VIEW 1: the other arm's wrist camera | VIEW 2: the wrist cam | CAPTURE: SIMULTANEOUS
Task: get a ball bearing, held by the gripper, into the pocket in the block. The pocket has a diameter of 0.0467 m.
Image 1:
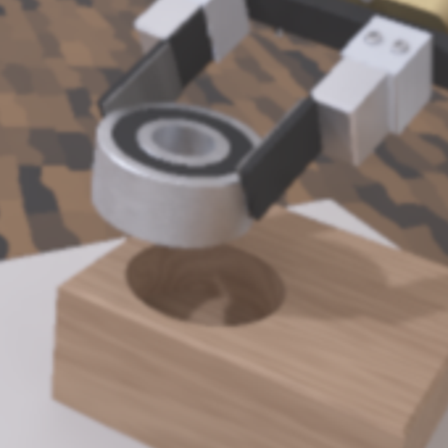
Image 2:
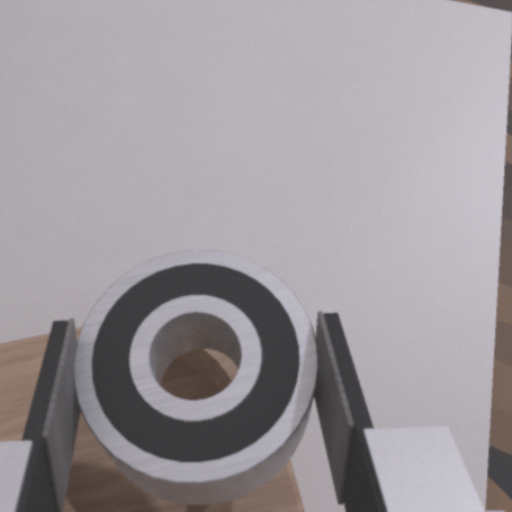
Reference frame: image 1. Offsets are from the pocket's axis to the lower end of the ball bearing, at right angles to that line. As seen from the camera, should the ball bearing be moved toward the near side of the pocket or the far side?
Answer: near
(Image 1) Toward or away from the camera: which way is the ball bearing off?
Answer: Away from the camera
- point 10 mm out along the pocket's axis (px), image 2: (141, 414)
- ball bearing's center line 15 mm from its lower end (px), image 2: (196, 361)
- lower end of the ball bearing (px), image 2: (201, 387)
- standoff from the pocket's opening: 20.6 mm
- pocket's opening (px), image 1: (205, 280)
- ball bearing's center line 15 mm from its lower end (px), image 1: (181, 153)
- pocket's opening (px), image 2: (144, 425)
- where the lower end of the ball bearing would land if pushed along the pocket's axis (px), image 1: (166, 263)
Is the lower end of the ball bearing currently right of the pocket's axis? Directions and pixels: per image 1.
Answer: no
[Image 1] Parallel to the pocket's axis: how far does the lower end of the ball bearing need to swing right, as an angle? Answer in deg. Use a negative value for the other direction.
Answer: 1.8
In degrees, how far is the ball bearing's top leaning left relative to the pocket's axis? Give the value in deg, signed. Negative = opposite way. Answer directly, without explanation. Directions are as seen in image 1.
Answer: -1.8
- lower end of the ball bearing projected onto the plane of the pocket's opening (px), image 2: (201, 414)
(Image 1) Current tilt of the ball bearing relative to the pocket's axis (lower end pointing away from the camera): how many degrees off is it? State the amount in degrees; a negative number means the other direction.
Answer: 3.6
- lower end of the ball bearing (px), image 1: (174, 200)
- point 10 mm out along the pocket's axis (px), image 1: (210, 250)
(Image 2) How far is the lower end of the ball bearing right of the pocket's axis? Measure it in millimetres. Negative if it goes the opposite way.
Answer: 13.4
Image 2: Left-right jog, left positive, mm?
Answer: 13.4 mm
